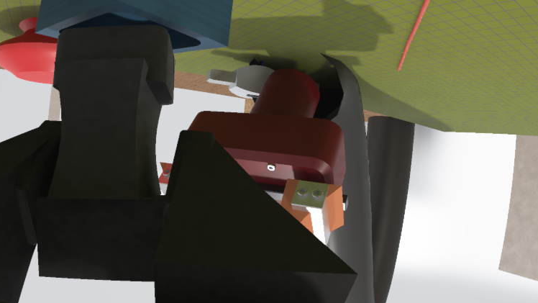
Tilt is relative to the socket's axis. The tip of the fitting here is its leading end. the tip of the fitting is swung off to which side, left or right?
left
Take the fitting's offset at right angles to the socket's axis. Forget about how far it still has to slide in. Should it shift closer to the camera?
No
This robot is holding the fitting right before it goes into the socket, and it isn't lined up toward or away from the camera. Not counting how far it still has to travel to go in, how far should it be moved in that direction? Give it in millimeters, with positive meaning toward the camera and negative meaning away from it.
-2.9 mm
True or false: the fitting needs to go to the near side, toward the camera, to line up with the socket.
False
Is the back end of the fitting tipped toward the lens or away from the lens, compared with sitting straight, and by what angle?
Toward the lens, 5.5°
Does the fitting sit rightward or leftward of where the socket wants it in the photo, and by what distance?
Leftward, 1.7 mm
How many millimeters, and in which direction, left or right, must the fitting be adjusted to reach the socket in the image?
1.7 mm, right
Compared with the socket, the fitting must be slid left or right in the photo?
Right
